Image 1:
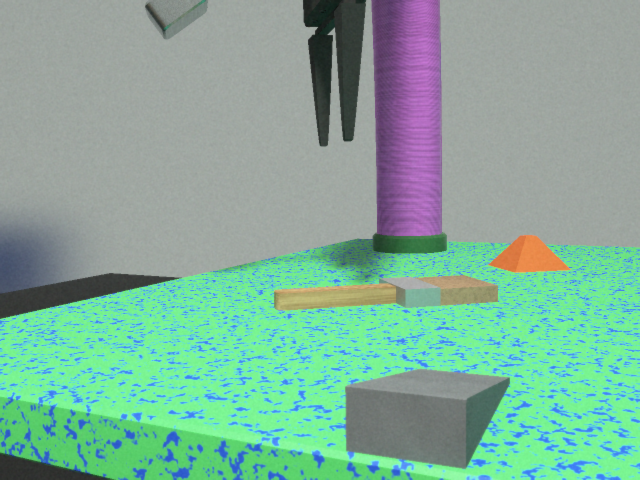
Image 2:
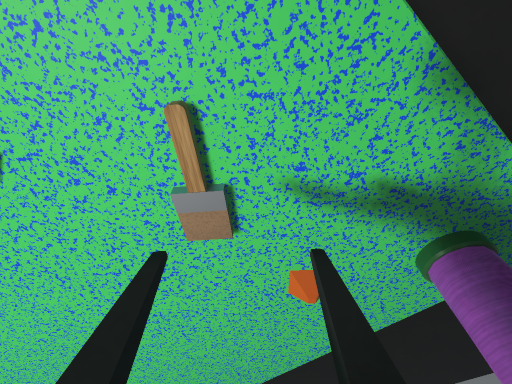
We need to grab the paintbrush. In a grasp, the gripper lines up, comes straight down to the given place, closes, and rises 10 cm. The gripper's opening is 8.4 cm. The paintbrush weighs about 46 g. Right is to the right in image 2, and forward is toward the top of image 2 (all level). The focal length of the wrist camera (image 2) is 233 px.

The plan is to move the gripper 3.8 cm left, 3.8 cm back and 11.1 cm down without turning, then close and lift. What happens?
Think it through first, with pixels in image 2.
Open fingertips: [170, 194] and [249, 193]
Their height above the table: 0.5 cm
Way in: clear.
The fingers overlap it by 0.8 cm from their tips.
Width at the pads: 5.4 cm
Once gripped, the pads press on it head-on.
Weight: about 46 g
Center of mass: [199, 195], 0.2 cm horizontally from the middle of where it's gripped
The pads can hold that.
Answer: It's held firmly, and lifts cleanly.
